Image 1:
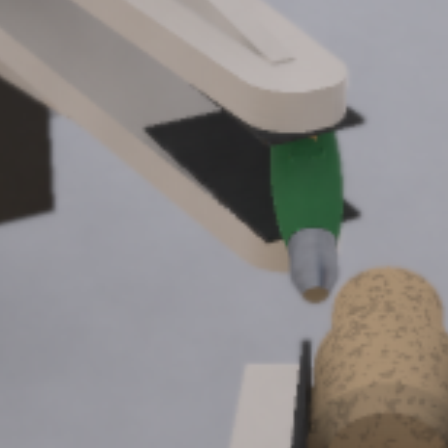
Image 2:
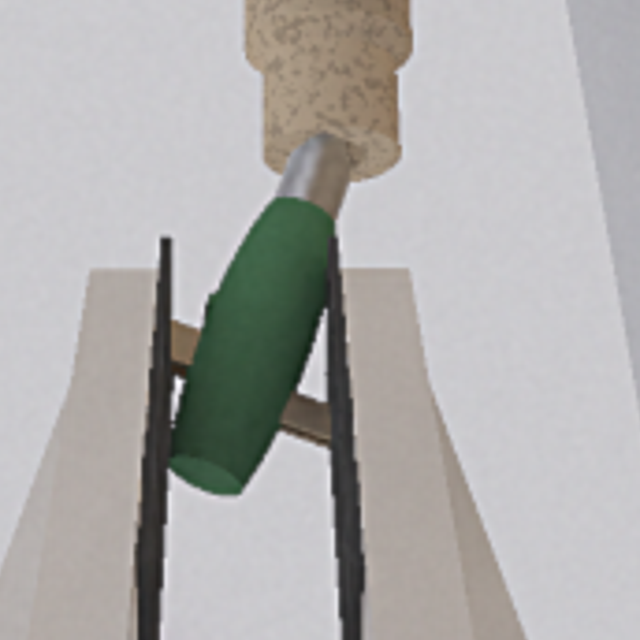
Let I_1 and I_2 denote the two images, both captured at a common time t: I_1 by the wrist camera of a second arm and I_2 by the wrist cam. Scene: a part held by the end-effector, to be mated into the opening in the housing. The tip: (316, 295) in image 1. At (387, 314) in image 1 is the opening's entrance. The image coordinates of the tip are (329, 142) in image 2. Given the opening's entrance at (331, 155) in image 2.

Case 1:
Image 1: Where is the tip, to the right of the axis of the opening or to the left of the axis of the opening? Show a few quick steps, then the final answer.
Tip at (316, 295), opening at (387, 314)
Gap along the axis ≈ 2.4 mm
Pushed straight in, it lands at (315, 307)
Its miss has a component of 73.0 px to the left
Scale that way ≈ 9.53 px/mm
Offset = 73.0 / 9.53 = 7.7 mm
So: left

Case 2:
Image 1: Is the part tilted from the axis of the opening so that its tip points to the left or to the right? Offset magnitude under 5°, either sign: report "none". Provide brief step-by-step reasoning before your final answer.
Tip at (316, 295)
20 mm back along its center line: (305, 159)
If it were straight, that would be at (323, 204)
The difference has a component of 19.5 px to the left
At about 8.48 px/mm, that's 19.5 / 8.48 = 2.3 mm
Its back end leans asin(2.3 / 20) = 7° that way, so its tip points to the right
So: right

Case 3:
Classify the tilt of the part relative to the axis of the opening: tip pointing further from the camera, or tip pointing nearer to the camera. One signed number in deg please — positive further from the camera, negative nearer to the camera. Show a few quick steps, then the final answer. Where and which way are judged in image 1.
Tip at (316, 295)
20 mm back along its center line: (305, 159)
If it were straight, that would be at (323, 204)
The difference has a component of 49.2 px nearer to the camera
At about 7.46 px/mm, that's 49.2 / 7.46 = 6.6 mm
Its back end leans asin(6.6 / 20) = 19° that way, so its tip points further from the camera
So: +19
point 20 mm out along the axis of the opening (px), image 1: (387, 220)
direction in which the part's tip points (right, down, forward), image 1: [0.10, 0.68, -0.73]
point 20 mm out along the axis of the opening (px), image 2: (338, 391)
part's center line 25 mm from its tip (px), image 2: (224, 425)
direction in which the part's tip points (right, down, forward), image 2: [0.33, -0.72, 0.61]
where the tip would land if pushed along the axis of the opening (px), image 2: (329, 115)
